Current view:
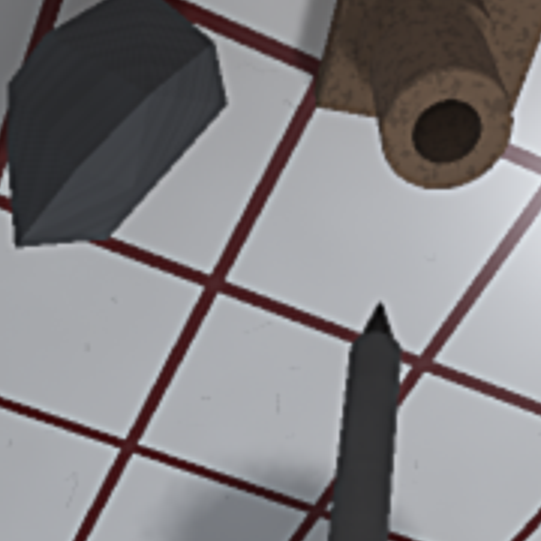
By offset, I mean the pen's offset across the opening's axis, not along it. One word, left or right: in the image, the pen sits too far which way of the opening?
left
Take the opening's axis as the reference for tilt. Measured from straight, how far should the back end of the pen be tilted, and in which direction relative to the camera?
5°, toward the camera
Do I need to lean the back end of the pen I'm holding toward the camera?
Yes.
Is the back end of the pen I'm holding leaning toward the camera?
No.
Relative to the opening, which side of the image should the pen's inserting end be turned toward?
Left
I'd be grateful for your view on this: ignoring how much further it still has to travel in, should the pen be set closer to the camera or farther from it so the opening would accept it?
closer
